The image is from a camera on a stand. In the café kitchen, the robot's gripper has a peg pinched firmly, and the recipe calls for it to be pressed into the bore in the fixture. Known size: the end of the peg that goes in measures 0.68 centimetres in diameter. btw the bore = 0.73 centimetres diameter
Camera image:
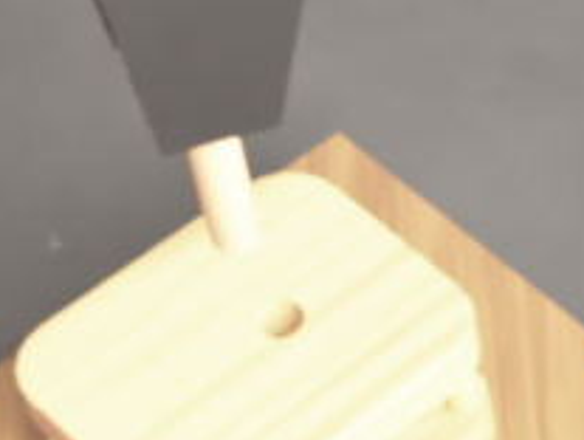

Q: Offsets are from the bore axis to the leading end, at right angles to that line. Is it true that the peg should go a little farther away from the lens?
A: Yes

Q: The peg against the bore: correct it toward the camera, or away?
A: away

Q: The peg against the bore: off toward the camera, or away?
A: toward the camera

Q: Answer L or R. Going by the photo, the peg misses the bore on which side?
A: L

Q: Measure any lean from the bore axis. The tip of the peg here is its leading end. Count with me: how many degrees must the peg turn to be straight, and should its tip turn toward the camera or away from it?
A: 5 degrees, toward the camera.
